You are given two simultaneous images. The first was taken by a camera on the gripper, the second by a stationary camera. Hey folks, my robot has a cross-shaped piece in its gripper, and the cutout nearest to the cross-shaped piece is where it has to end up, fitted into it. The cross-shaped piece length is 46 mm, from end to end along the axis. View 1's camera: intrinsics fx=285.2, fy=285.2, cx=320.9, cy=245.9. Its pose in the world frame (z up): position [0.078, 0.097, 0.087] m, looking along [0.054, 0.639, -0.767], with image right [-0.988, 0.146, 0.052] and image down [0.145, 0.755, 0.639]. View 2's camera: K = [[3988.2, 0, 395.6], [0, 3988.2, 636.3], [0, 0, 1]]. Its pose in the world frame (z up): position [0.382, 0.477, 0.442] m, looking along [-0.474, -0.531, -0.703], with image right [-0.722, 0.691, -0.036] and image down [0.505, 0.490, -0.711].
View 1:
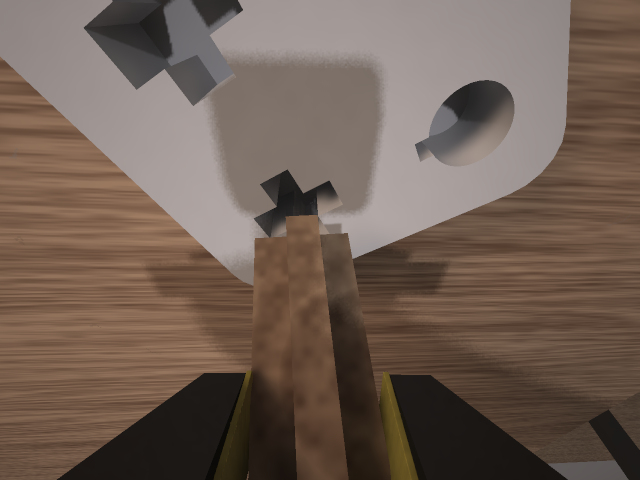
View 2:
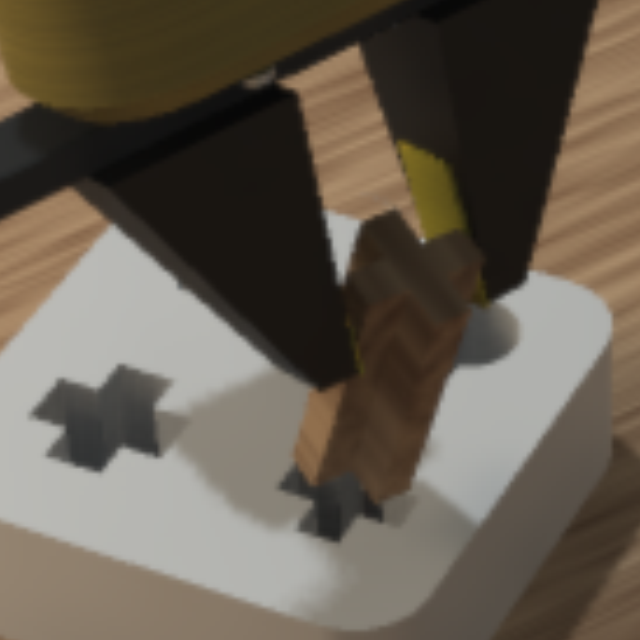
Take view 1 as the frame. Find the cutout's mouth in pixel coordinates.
(297, 211)

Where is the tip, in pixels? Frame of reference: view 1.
(302, 243)

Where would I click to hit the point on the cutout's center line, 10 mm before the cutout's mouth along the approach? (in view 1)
(297, 236)

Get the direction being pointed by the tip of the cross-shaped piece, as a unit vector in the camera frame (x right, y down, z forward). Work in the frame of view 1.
[-0.10, -0.85, 0.53]

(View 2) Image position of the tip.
(357, 447)

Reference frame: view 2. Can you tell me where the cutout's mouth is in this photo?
(348, 493)

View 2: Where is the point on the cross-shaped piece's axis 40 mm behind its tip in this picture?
(407, 291)

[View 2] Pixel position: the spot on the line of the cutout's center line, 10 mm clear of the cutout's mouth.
(345, 445)

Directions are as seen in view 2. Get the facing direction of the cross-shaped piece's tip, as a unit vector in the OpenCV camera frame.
[-0.19, 0.52, 0.83]

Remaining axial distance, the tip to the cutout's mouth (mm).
10.2 mm

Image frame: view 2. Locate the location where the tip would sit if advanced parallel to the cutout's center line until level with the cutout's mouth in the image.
(360, 497)

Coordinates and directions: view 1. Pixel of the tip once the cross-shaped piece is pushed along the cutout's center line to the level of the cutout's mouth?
(302, 217)

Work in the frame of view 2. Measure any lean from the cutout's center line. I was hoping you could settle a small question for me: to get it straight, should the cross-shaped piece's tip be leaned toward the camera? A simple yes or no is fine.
Yes

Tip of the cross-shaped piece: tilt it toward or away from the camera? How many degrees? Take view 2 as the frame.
Toward, 14°

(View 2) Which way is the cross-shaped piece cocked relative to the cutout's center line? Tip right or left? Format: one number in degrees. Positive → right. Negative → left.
-12

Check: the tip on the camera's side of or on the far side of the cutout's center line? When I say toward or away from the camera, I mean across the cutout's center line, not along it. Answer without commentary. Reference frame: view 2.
camera's side

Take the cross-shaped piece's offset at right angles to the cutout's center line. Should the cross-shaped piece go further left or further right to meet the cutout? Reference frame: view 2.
left

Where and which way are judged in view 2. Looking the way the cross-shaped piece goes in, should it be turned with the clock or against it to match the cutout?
Against it

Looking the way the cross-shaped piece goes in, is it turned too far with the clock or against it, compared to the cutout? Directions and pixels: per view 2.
With it
